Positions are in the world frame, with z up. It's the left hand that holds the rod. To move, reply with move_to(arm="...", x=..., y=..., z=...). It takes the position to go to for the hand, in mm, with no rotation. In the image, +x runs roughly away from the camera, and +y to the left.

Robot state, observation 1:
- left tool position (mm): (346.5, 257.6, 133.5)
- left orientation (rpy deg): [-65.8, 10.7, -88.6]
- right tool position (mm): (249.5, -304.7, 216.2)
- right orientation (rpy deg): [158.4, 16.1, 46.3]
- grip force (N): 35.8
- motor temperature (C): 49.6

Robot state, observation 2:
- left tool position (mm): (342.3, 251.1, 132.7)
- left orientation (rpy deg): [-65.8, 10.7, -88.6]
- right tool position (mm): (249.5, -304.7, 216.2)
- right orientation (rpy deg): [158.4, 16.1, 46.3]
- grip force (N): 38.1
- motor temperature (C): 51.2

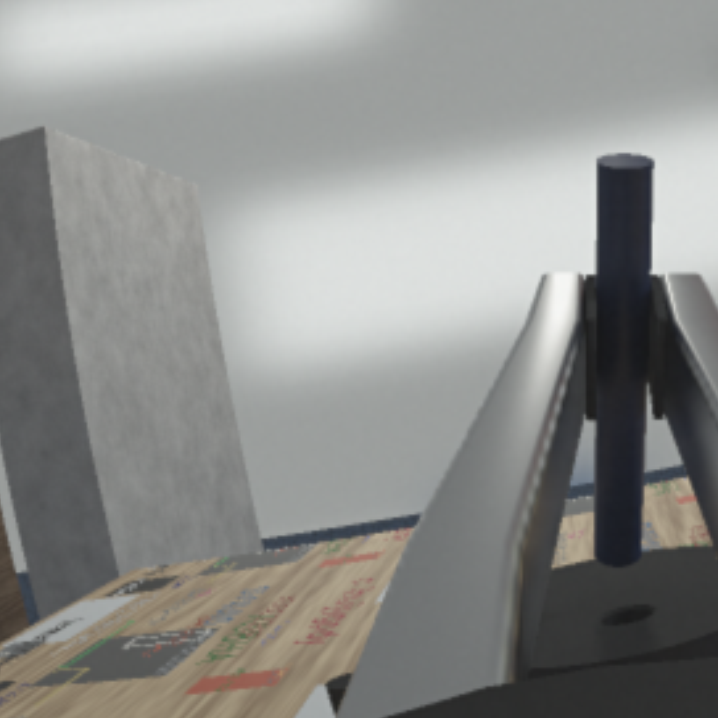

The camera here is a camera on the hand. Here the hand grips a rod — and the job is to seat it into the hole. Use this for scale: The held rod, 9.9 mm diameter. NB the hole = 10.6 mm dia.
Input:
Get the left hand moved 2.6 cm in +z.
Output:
move_to(arm="left", x=342.3, y=251.1, z=158.7)
